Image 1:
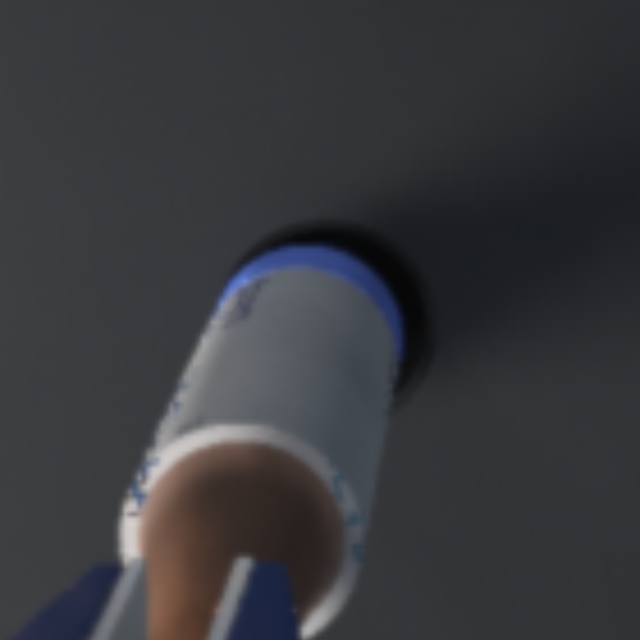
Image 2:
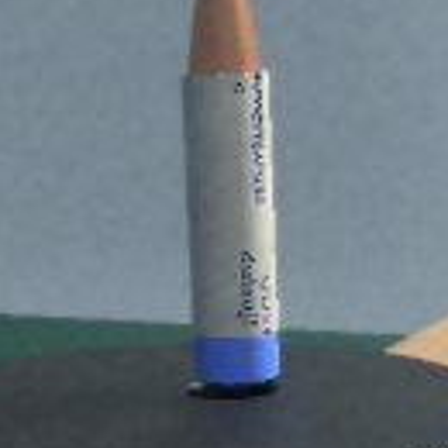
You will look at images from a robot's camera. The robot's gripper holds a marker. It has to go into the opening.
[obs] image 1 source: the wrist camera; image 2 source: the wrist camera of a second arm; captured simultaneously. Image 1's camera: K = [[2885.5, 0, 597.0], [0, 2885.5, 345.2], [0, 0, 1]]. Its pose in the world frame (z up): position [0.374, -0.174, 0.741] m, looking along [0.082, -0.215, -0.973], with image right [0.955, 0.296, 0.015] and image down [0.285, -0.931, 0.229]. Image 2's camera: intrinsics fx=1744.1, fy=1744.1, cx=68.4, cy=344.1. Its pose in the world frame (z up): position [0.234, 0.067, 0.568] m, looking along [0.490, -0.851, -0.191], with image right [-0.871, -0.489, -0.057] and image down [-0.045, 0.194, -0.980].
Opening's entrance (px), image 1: [327, 328]
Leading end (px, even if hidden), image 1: [308, 335]
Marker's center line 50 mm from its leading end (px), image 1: [253, 502]
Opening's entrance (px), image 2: [229, 388]
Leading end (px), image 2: [236, 379]
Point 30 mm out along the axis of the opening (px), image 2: [223, 235]
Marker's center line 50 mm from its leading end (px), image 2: [225, 119]
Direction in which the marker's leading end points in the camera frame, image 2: [0.06, 0.98, 0.18]
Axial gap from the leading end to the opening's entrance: 1.7 mm
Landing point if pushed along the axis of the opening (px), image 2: [237, 388]
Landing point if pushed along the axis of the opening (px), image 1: [310, 330]
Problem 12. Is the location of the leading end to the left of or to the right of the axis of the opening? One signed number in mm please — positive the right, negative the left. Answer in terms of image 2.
1.5
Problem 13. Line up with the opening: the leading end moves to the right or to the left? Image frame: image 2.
Left
